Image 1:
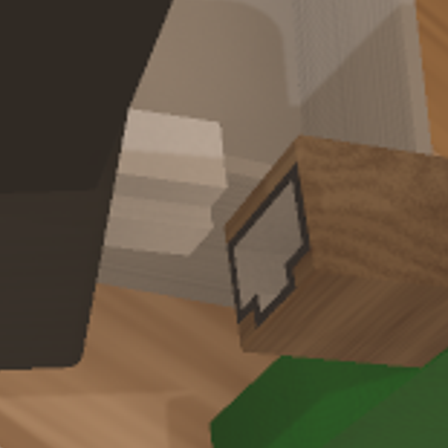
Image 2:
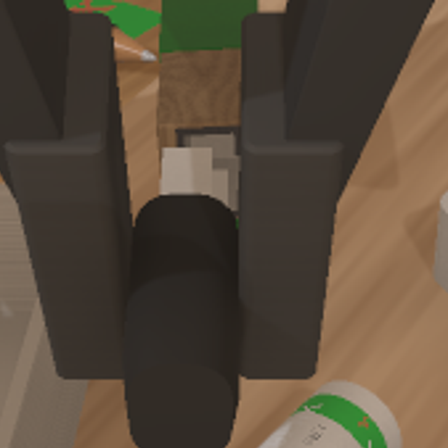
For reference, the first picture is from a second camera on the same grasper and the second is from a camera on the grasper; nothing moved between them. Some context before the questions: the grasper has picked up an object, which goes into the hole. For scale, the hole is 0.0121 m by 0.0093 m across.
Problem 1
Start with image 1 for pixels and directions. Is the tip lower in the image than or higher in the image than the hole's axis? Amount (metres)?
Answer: Higher, 0.0044 m

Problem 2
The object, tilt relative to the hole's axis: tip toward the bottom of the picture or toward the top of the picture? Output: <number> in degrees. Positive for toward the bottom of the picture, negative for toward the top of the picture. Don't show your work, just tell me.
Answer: 0

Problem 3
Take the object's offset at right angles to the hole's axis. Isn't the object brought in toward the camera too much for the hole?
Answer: Yes

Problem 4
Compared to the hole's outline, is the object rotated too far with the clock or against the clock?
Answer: with

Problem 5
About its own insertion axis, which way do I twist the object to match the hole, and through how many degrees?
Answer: Counterclockwise, through 3 degrees.

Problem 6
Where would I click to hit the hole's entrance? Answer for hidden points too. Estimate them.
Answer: (266, 246)

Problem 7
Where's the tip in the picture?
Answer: (197, 189)

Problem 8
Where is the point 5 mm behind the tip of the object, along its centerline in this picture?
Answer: (148, 183)

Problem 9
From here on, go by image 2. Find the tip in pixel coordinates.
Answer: (188, 186)

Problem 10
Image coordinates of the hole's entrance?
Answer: (211, 174)

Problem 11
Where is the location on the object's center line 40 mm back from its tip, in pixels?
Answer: (182, 369)

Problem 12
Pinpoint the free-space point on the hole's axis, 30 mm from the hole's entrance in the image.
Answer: (209, 297)

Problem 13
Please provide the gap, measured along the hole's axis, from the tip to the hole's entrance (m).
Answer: 0.0089 m

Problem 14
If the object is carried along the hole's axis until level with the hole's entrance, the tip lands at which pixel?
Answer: (189, 152)

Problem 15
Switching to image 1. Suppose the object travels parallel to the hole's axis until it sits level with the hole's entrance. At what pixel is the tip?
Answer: (279, 201)
